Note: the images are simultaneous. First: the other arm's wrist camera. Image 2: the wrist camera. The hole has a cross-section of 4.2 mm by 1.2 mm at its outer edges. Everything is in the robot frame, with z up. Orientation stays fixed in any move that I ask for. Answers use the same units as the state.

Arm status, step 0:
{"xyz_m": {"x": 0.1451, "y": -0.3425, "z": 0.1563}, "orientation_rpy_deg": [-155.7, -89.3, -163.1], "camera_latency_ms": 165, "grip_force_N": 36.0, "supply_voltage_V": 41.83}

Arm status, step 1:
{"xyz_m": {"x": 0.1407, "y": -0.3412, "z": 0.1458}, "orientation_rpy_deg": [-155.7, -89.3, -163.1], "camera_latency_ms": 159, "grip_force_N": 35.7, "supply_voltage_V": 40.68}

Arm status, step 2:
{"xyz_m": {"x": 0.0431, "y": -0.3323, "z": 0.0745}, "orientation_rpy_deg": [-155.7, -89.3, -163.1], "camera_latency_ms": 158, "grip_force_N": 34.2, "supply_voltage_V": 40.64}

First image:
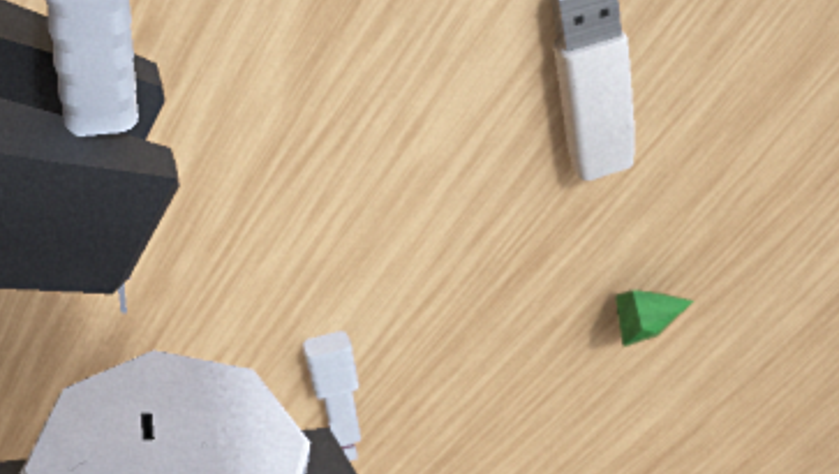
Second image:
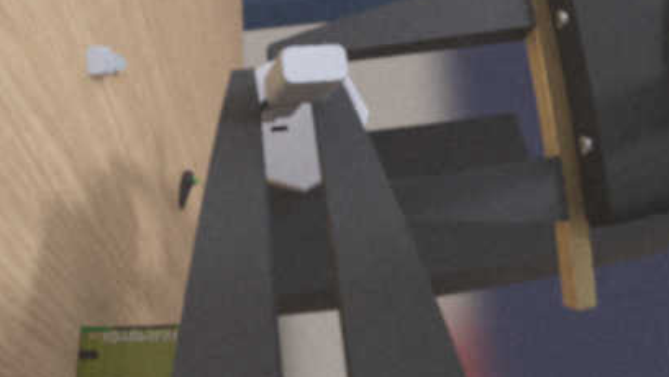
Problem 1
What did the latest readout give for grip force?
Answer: 34.2 N

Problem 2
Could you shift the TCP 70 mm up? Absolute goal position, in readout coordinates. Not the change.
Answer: {"x": 0.0431, "y": -0.3323, "z": 0.1445}
